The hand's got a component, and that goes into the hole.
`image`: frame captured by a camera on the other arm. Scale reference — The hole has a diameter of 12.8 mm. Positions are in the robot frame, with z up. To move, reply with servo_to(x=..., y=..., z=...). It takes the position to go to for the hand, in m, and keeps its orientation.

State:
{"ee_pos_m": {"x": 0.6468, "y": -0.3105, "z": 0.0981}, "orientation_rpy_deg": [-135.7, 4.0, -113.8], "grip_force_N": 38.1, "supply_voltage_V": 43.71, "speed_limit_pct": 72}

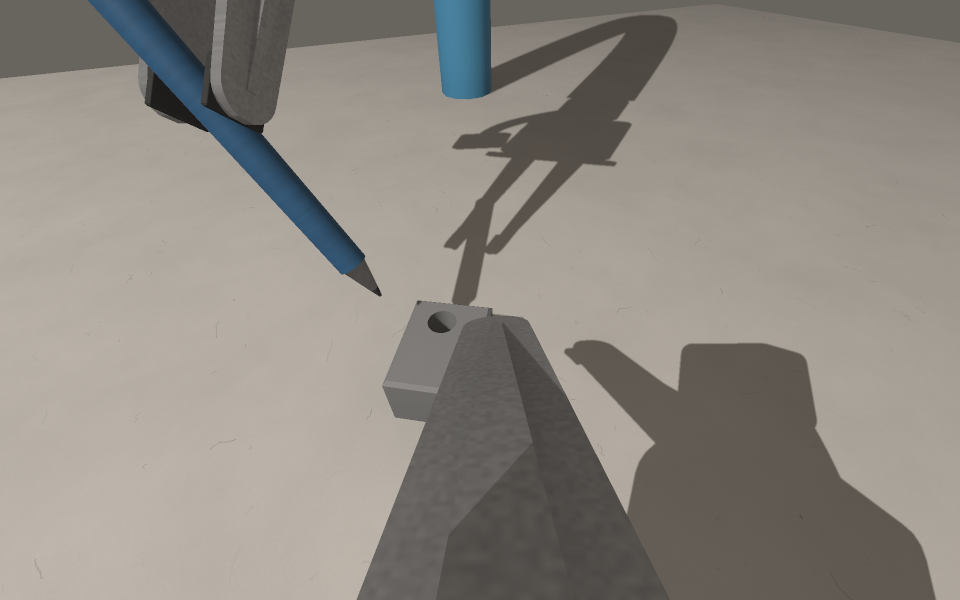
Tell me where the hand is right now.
{"x": 0.6468, "y": -0.3105, "z": 0.0981}
